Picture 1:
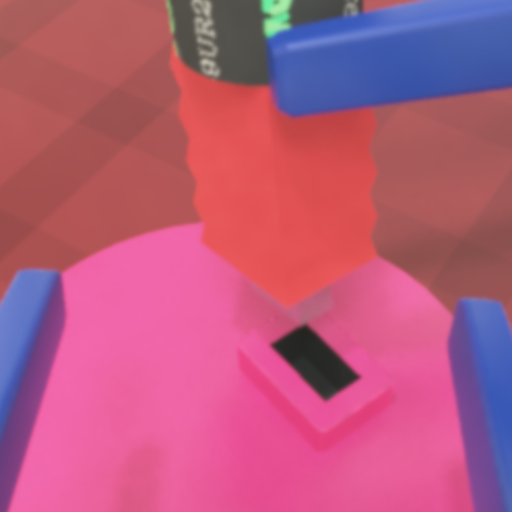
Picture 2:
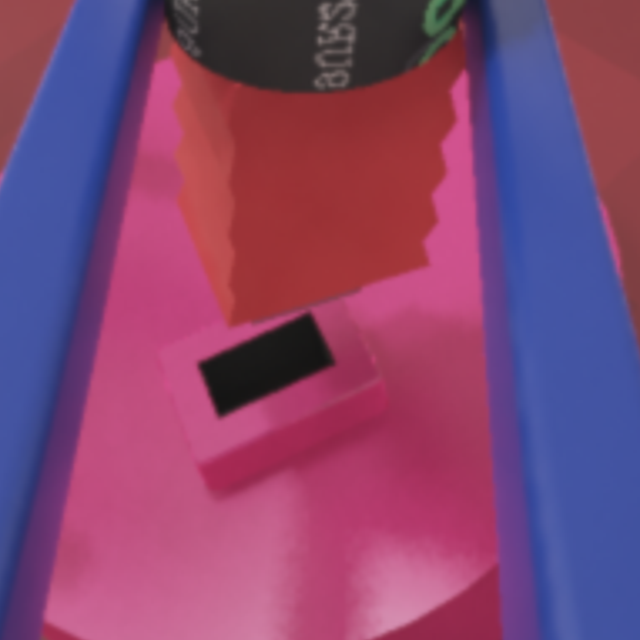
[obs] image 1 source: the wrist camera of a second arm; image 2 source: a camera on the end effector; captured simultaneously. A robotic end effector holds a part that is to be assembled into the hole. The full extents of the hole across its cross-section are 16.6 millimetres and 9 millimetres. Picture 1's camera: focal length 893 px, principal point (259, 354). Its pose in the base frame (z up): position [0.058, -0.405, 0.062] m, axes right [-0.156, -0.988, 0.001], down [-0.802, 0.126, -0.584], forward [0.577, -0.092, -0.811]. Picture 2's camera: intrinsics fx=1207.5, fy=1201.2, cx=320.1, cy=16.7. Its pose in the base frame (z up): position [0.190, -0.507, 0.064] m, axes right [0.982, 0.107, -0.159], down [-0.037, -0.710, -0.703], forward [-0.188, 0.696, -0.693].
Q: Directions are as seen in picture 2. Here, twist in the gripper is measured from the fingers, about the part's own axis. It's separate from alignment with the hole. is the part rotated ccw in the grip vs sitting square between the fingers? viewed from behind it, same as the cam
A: yes

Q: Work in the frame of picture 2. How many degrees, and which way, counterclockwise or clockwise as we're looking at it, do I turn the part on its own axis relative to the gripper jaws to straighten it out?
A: 25 degrees clockwise

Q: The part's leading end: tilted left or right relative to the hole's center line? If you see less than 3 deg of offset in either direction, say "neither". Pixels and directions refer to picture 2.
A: left

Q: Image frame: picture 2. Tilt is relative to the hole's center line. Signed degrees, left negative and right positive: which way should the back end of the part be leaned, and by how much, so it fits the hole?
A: -12°

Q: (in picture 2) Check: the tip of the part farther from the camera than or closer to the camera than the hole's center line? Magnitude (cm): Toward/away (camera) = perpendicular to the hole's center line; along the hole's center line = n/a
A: farther, 0.1 cm

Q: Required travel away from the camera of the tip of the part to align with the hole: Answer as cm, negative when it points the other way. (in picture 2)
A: -0.1

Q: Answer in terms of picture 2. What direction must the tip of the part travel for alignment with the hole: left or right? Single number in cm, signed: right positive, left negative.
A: -0.7

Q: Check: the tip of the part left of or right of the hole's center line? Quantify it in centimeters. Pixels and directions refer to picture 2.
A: right, 0.7 cm
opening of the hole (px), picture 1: (315, 361)
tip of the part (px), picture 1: (291, 299)
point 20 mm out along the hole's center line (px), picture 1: (321, 292)
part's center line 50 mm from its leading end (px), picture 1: (266, 28)
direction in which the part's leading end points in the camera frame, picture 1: [0.09, 0.73, 0.68]
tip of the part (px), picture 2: (297, 287)
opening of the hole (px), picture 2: (265, 363)
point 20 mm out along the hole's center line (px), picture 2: (233, 278)
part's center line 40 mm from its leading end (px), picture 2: (312, 57)
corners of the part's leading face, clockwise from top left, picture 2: (235, 282), (338, 251), (358, 292), (253, 325)
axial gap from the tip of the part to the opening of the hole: 1.2 cm
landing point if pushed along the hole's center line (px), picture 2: (313, 337)
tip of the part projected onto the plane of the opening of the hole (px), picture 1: (289, 339)
